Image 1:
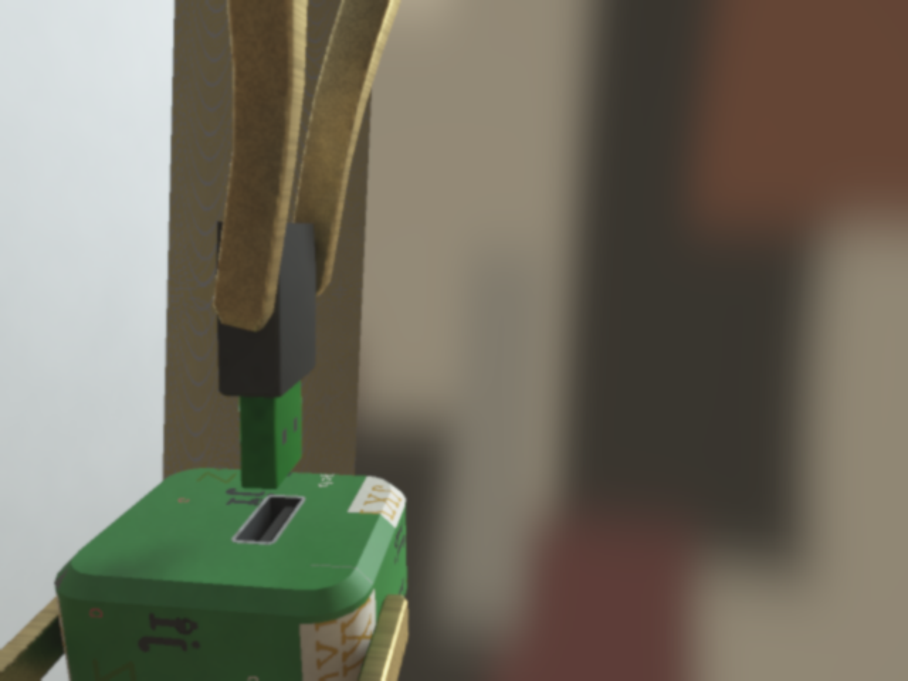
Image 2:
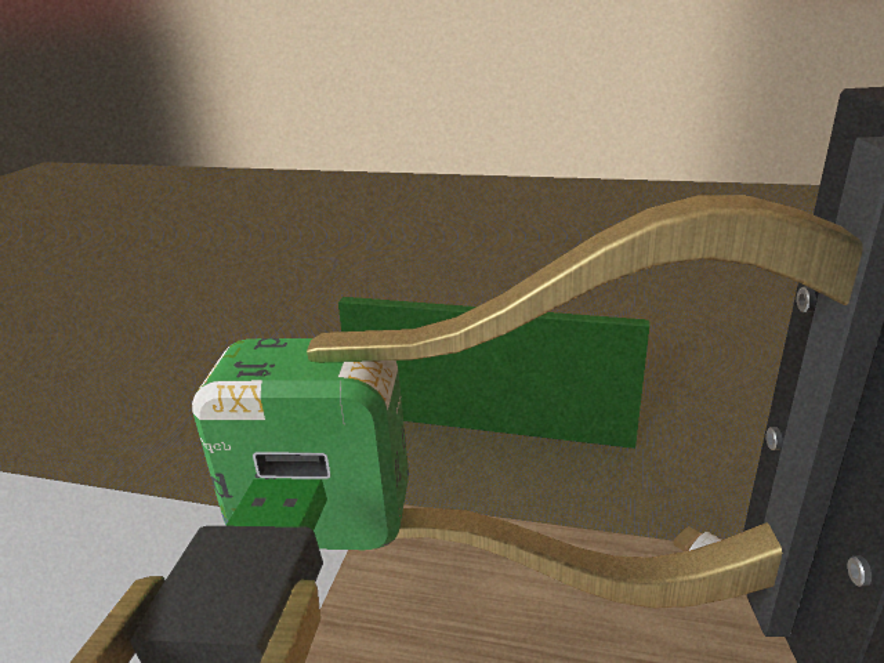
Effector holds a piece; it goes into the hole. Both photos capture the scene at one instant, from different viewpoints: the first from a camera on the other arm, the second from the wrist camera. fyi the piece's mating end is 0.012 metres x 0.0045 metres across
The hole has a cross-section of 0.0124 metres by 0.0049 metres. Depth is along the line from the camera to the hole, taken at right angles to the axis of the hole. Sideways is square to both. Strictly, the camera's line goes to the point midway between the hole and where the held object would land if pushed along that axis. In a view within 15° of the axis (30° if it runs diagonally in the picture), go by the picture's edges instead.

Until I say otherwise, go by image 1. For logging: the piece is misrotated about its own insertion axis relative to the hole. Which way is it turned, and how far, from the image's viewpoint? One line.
counterclockwise 5 degrees
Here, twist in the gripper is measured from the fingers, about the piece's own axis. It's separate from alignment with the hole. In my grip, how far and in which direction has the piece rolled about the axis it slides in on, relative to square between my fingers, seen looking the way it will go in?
5° counterclockwise
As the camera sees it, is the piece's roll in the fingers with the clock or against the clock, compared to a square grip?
against the clock
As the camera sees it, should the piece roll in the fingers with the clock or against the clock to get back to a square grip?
with the clock
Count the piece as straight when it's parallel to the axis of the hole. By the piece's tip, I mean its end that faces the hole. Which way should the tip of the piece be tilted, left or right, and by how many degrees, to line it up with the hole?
Right, 3 degrees
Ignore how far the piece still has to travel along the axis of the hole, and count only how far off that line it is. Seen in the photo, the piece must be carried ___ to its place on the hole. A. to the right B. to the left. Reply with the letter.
B
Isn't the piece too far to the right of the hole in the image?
Yes
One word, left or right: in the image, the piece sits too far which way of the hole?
right
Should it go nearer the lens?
No
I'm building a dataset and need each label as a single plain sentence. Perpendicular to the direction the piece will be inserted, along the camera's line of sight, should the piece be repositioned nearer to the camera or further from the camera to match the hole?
It should be repositioned further from the camera.
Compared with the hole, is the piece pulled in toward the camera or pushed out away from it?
Pulled in
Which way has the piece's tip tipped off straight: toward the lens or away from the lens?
Toward the lens, by 4°.
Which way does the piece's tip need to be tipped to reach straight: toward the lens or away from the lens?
Away from the lens, by 4°.
